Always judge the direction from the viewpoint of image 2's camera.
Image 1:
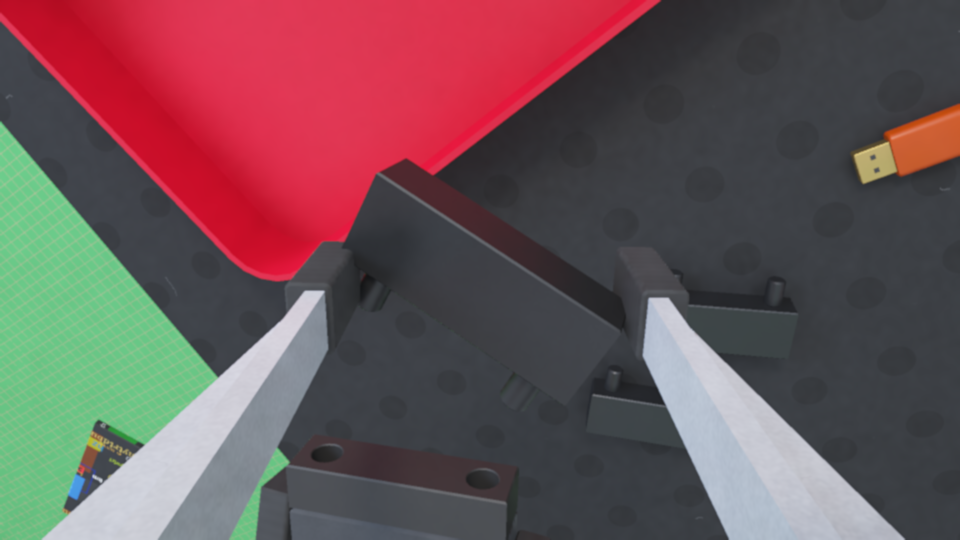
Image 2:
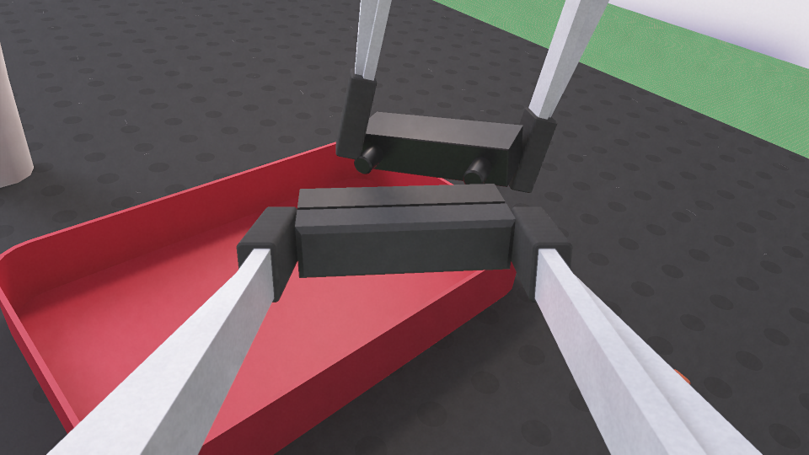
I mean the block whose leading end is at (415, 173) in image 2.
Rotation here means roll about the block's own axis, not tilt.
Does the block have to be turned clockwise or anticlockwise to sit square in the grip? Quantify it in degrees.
Clockwise, 20°
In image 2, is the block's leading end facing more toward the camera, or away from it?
Toward
